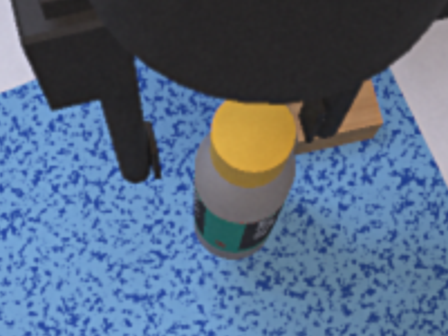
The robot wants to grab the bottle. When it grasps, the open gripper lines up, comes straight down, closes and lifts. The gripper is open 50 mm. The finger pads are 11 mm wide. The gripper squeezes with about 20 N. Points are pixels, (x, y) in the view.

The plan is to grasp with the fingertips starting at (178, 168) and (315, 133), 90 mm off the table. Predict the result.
It's held firmly, and lifts cleanly.
